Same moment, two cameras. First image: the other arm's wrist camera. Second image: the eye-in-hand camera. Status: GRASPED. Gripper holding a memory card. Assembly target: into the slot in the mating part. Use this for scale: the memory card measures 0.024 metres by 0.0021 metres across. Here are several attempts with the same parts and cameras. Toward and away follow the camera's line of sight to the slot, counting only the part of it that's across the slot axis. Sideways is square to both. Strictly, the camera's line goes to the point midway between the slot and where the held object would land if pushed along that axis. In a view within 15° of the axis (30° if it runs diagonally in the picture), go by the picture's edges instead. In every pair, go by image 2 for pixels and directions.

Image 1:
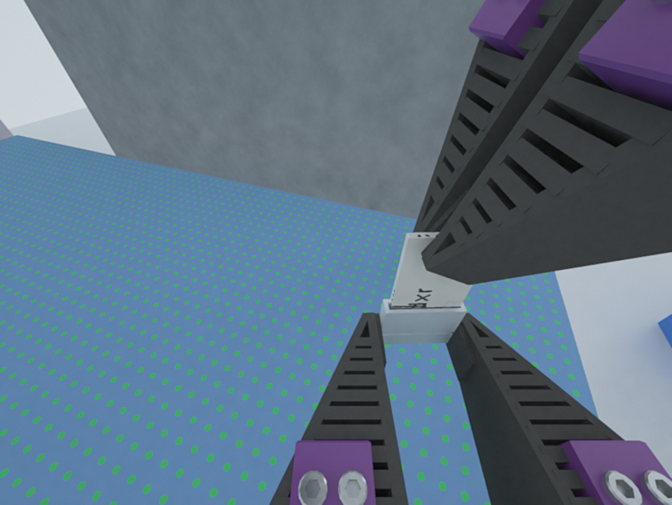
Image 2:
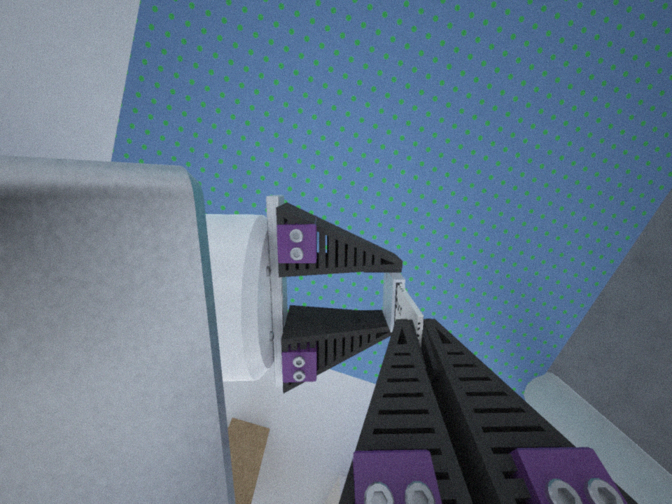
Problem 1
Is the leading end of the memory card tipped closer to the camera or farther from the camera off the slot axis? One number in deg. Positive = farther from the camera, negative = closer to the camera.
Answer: 0

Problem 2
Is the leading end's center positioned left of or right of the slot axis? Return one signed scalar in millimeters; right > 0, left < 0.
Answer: 0.0

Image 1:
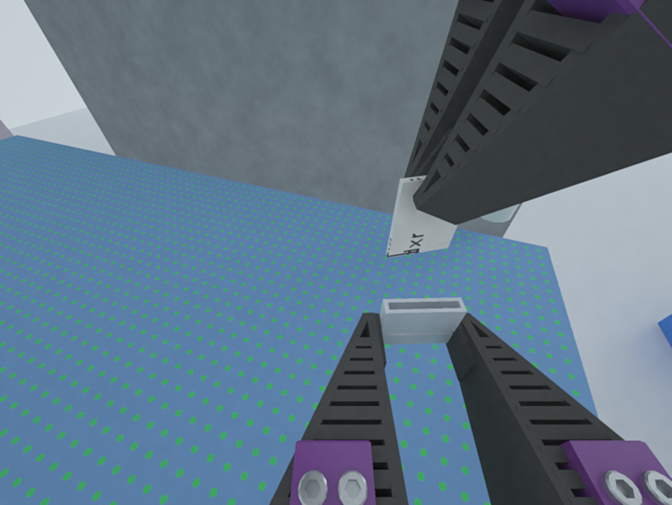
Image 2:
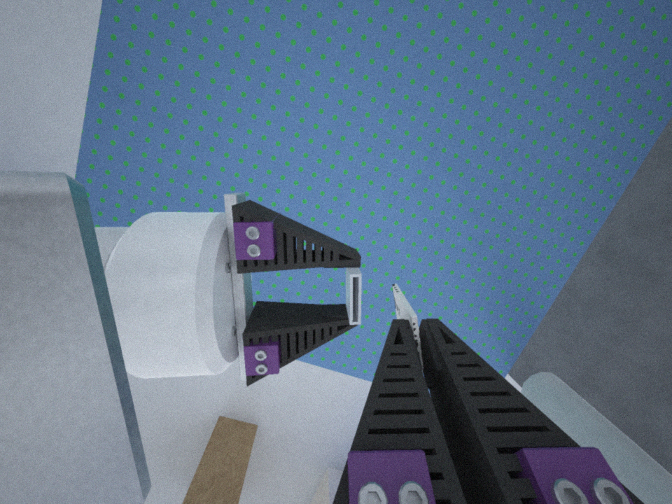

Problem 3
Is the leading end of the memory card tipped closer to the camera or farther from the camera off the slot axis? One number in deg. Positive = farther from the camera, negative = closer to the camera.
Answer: 2

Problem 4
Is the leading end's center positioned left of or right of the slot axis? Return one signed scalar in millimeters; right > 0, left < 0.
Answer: 17.5

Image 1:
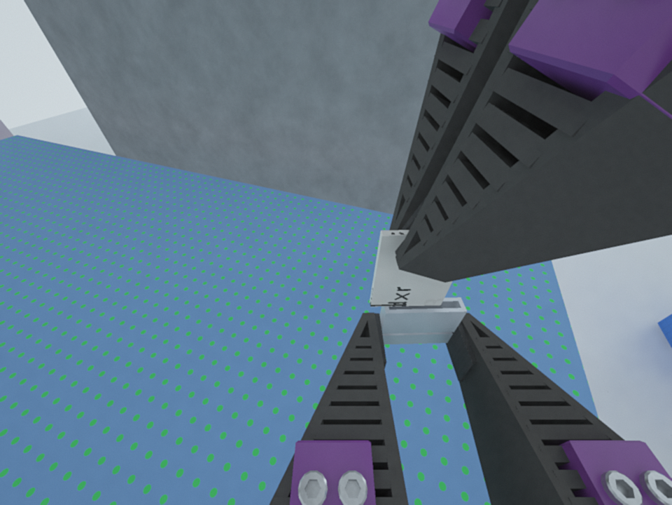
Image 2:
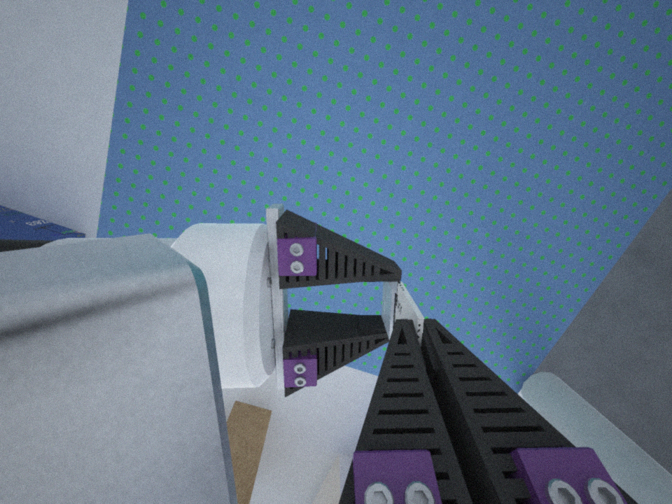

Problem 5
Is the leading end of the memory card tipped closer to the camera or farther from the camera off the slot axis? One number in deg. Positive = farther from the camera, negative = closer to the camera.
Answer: 0

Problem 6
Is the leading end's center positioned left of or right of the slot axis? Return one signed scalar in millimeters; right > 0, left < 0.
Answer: 3.0
